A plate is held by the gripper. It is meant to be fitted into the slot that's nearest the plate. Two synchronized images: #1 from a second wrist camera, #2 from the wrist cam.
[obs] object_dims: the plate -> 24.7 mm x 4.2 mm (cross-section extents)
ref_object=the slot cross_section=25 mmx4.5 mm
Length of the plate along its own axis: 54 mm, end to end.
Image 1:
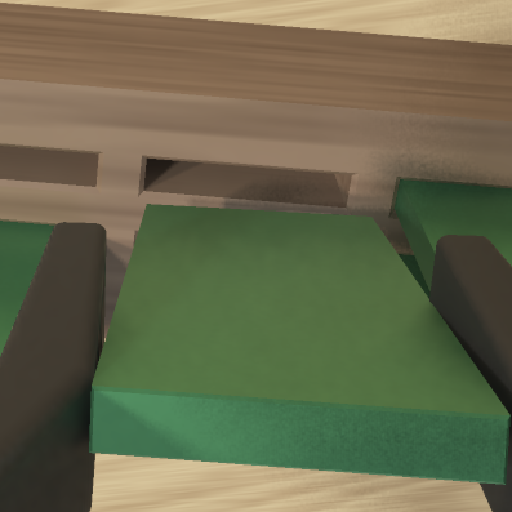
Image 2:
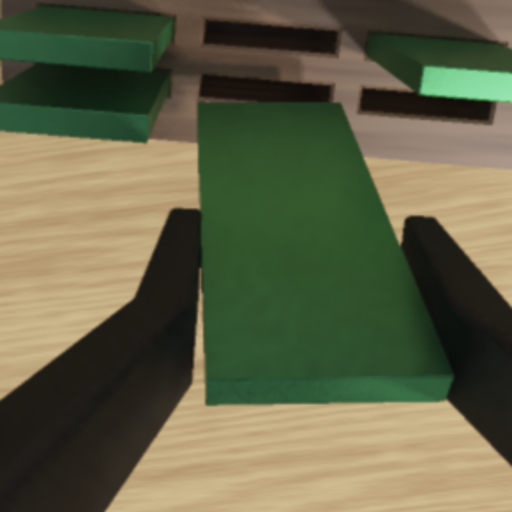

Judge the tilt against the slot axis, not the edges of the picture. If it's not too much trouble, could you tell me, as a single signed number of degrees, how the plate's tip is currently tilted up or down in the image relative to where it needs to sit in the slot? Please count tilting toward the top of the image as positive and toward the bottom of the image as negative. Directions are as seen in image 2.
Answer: +17°

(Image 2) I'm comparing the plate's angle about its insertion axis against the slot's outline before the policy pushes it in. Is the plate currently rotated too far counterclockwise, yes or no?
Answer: Yes.

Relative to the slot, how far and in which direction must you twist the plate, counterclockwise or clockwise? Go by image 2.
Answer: Twist it 3° clockwise.

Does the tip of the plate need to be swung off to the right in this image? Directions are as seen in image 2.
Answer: Yes.

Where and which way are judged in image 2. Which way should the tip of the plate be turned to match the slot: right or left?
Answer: Right

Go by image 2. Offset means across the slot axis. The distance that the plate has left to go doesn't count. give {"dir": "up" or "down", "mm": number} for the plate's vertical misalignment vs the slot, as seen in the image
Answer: {"dir": "down", "mm": 1}

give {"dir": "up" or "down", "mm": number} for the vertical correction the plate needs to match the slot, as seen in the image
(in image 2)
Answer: {"dir": "up", "mm": 1}

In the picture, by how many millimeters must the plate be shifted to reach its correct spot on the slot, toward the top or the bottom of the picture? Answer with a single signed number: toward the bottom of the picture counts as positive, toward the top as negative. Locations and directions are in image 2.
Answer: -1 mm
